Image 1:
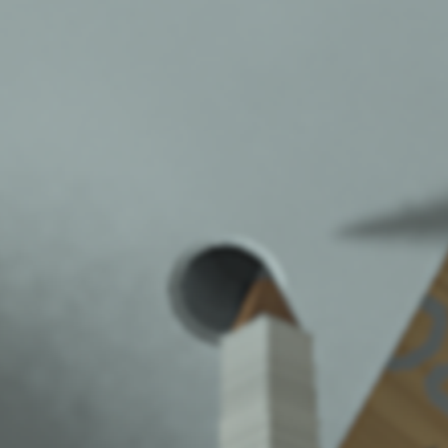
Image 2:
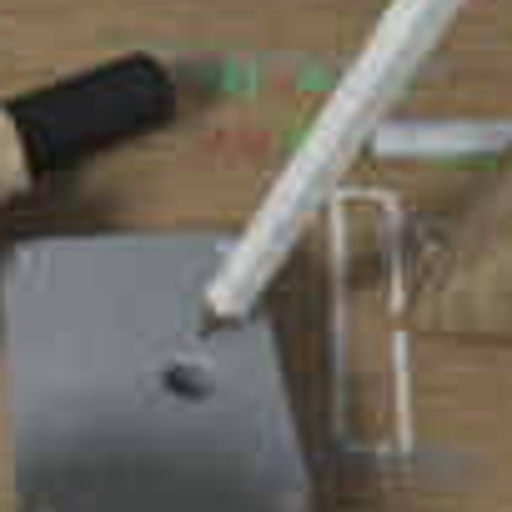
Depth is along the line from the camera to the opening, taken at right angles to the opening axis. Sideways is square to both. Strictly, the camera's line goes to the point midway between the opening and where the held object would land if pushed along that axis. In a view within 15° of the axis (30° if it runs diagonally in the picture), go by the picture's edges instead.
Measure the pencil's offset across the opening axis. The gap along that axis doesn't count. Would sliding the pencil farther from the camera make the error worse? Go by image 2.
Yes
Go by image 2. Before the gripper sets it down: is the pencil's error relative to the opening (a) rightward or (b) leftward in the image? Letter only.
a
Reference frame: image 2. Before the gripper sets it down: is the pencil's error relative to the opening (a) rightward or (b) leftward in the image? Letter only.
a
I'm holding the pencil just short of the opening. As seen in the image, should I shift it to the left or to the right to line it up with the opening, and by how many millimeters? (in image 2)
To the left, 1 mm
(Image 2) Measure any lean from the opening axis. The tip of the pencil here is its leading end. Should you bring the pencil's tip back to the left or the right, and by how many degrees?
The right, 16°
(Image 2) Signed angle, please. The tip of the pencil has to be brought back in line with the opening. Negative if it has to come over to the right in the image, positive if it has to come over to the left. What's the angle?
-16°
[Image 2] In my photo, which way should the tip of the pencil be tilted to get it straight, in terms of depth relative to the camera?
Toward the camera
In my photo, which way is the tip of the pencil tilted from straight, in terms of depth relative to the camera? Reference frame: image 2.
Away from the camera
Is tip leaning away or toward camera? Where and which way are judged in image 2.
away
